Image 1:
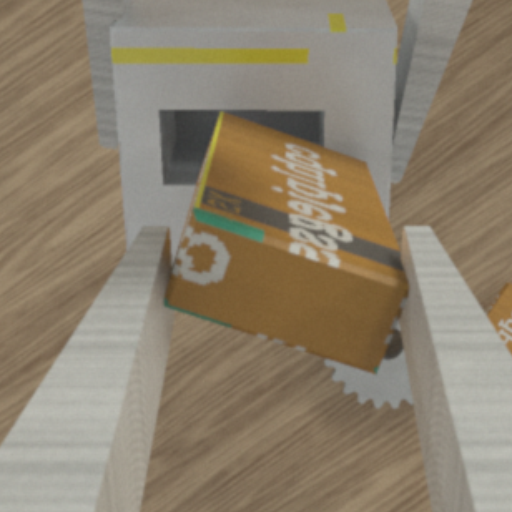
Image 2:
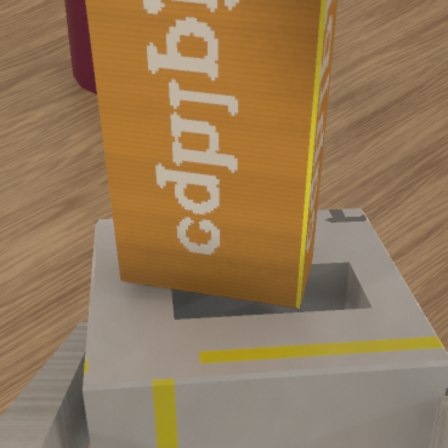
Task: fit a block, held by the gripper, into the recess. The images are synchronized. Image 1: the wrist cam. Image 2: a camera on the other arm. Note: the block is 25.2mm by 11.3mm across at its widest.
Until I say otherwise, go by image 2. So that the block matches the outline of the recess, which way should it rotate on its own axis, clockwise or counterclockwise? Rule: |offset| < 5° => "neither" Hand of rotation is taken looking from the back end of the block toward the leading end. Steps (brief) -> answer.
Across its leading end, its midline runs from (138, 261) to (301, 286)
Matched to the recess, that would run from (134, 278) to (301, 268)
So it's rolled about 20° clockwise
Answer: Counterclockwise
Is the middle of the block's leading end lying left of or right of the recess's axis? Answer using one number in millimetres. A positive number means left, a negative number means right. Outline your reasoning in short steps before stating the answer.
Leading end at (218, 273), recess at (267, 289)
Gap along the axis ≈ 1.2 mm
Pushed straight in, it lands at (218, 280)
Its miss has a component of 48.7 px left
Scale that way ≈ 7.02 px/mm
Offset = 48.7 / 7.02 = 6.9 mm
Answer: 6.9
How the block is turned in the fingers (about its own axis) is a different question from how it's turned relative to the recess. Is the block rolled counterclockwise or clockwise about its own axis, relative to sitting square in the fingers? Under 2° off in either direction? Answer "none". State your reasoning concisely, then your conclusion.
Across its leading end, its midline runs from (138, 261) to (301, 286)
Square in the fingers, that would run from (134, 278) to (301, 268)
So it's rolled about 20° clockwise
Answer: Clockwise
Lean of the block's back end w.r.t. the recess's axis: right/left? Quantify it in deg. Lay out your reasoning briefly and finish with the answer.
Leading end at (218, 273)
30 mm back along its center line: (216, 63)
If it were straight, that would be at (216, 52)
The difference has a component of 1.4 px right
At about 8.59 px/mm, that's 1.4 / 8.59 = 0.2 mm
Its back end leans asin(0.2 / 30) = 0° that way
Answer: 0°
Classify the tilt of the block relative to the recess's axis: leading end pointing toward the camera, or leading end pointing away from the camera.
Away
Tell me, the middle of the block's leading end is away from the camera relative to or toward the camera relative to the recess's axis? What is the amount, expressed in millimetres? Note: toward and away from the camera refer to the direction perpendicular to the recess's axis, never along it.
2.1 mm away
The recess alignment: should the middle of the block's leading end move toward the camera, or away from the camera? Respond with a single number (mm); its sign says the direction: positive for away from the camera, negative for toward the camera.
-2.1
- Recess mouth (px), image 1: (242, 148)
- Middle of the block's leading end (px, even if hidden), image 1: (282, 167)
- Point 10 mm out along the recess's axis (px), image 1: (240, 169)
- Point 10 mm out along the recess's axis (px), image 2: (269, 224)
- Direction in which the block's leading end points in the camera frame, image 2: [-0.02, 0.72, 0.69]
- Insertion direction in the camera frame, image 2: [-0.02, 0.80, 0.59]
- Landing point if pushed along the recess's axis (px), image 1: (282, 165)
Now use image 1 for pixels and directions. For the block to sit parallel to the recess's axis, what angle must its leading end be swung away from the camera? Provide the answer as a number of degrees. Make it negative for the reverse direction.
-8
